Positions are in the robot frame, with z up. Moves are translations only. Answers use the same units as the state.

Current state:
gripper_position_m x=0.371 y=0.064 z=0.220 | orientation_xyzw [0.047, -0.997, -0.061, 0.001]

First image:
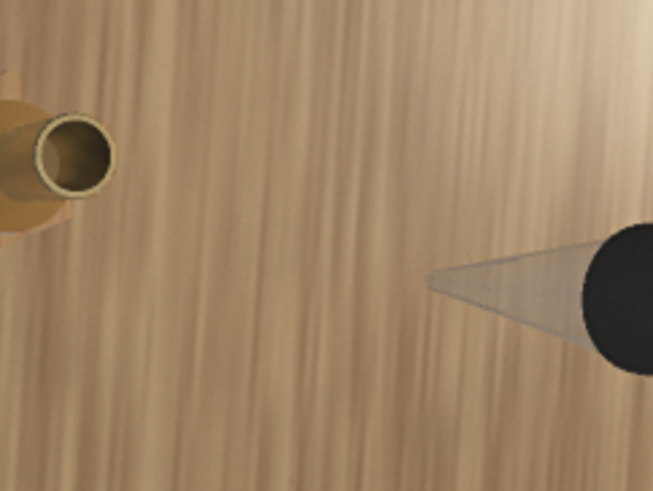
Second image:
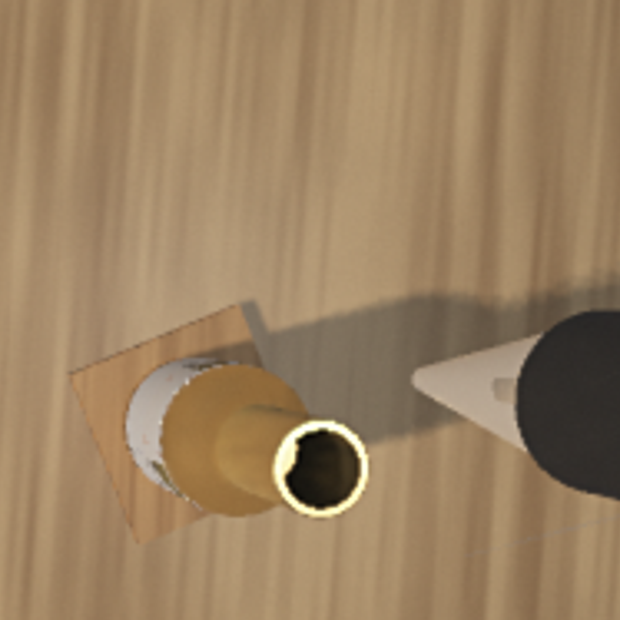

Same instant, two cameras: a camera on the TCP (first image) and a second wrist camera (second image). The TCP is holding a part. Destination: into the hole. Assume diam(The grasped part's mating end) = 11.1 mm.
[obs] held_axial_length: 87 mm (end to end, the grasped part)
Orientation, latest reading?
[0.047, -0.997, -0.061, 0.001]

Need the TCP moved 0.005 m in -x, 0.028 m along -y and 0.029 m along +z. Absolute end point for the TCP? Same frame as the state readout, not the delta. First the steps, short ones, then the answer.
Now at x=0.371 y=0.064 z=0.220
Move by x=-0.005 y=-0.028 z=0.029
x: 0.371 - 0.005 = 0.366
y: 0.064 - 0.028 = 0.036
z: 0.220 + 0.029 = 0.249
Answer: x=0.366 y=0.036 z=0.249
